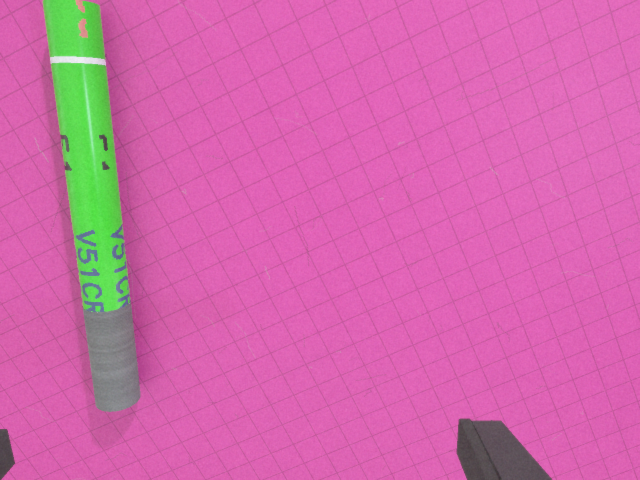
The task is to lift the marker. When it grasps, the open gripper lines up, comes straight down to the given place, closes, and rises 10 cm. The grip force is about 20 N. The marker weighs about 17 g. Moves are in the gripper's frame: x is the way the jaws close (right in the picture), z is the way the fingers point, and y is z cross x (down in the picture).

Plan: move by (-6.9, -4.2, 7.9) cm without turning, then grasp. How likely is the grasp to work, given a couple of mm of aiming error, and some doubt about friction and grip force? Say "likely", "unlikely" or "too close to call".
too close to call
